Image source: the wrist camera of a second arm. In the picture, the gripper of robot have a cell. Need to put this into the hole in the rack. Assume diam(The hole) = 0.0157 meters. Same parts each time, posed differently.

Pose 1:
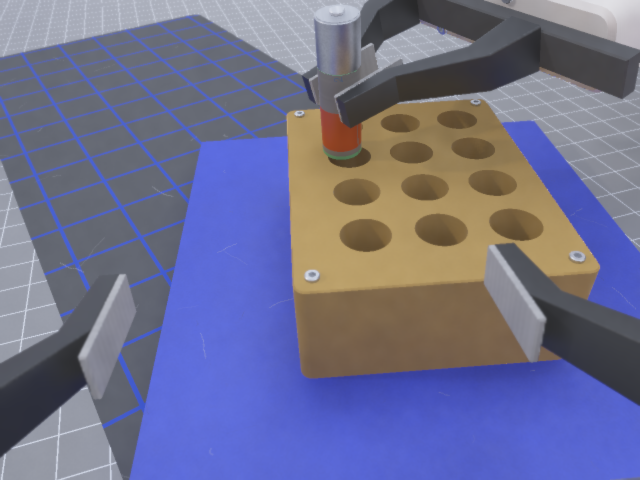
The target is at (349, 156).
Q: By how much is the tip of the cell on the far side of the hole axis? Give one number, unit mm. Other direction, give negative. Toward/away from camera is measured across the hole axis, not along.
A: +4
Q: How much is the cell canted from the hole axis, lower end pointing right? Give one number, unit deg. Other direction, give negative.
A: +1
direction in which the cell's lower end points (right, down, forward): [0.06, 0.70, 0.71]
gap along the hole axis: 1 mm

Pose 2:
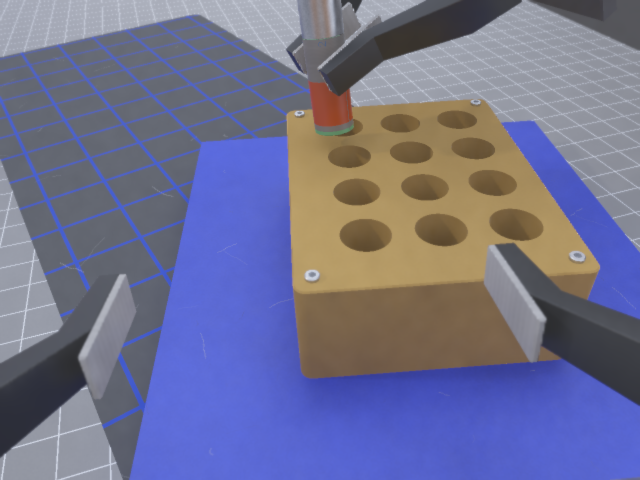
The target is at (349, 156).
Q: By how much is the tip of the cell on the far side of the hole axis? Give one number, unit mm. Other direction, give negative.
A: +8
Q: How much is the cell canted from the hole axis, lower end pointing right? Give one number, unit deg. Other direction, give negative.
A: +6
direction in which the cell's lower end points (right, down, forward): [0.13, 0.85, 0.51]
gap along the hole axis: 7 mm

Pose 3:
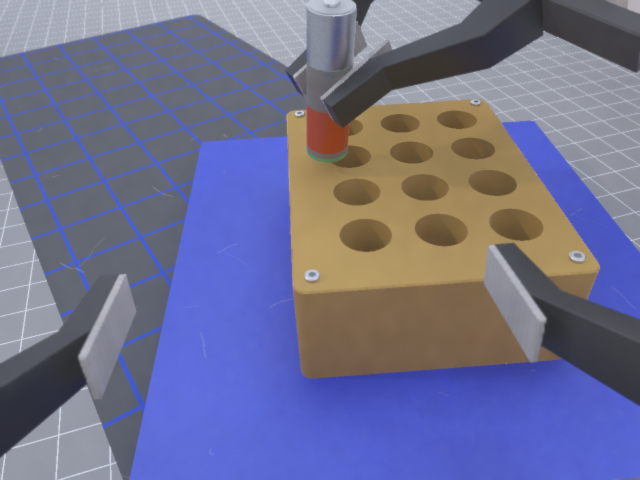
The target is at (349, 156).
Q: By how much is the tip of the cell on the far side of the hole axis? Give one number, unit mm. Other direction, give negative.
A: -6
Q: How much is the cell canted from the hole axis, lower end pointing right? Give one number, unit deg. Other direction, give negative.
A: -3
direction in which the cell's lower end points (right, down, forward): [-0.02, 0.71, 0.70]
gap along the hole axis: 6 mm

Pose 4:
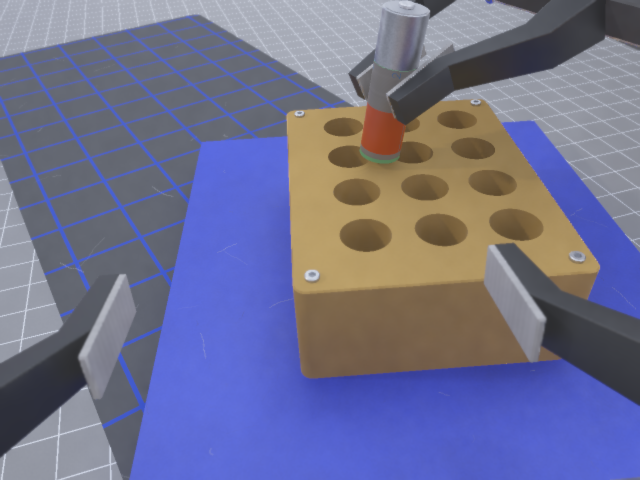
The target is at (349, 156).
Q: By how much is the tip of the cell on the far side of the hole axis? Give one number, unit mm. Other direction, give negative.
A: -3
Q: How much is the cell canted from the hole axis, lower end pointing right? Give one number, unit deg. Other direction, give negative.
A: -7
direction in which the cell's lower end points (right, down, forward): [-0.09, 0.76, 0.64]
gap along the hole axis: 3 mm

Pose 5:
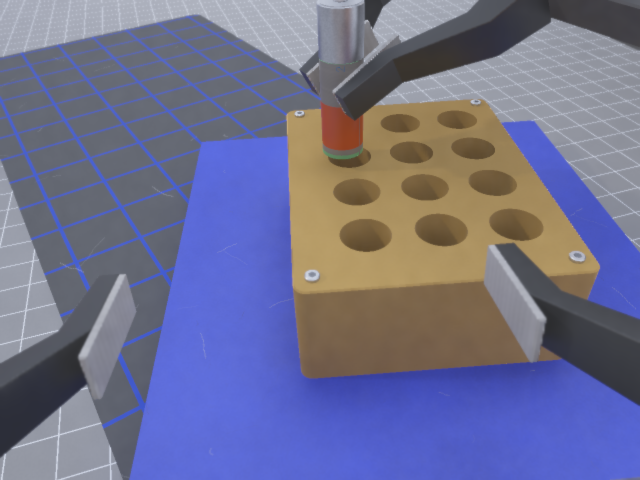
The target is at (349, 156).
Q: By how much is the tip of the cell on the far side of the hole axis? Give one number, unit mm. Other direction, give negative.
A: -3
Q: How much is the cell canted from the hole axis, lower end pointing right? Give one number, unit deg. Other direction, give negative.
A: 0
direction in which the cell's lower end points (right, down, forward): [0.04, 0.78, 0.62]
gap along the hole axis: 5 mm

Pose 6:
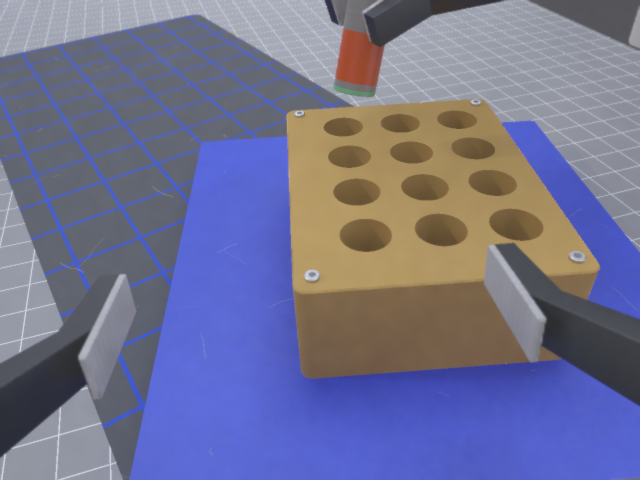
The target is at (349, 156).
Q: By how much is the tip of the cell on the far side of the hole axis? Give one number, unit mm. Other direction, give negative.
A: +1
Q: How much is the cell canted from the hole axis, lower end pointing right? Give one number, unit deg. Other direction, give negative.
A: -10
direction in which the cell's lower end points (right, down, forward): [-0.16, 0.90, 0.40]
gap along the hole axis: 24 mm

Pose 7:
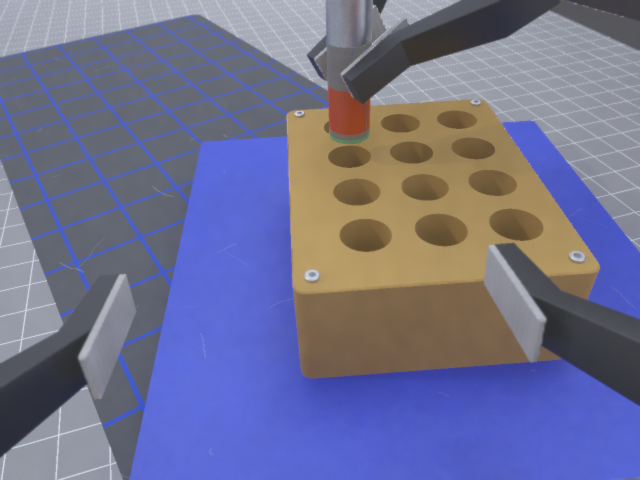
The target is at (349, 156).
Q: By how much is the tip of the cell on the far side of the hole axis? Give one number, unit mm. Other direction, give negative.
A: 0
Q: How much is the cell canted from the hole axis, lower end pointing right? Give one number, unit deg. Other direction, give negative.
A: 0
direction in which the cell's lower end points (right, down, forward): [0.04, 0.77, 0.64]
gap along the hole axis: 9 mm

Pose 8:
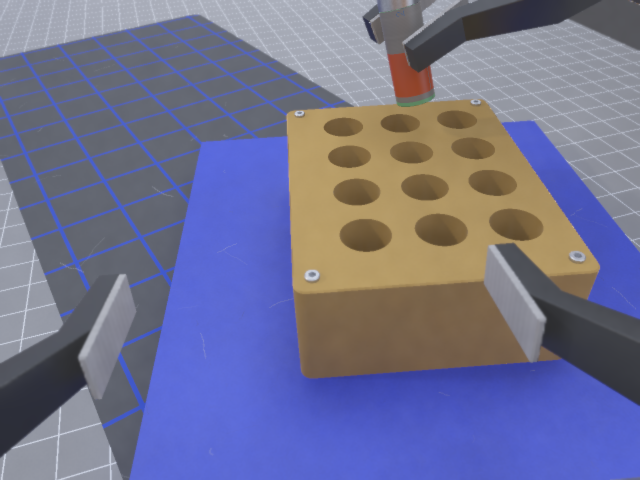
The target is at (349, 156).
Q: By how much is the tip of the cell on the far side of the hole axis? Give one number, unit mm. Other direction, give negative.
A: +19
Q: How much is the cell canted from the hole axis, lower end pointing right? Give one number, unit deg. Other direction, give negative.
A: +14
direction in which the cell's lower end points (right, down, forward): [0.26, 0.85, 0.47]
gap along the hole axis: 13 mm
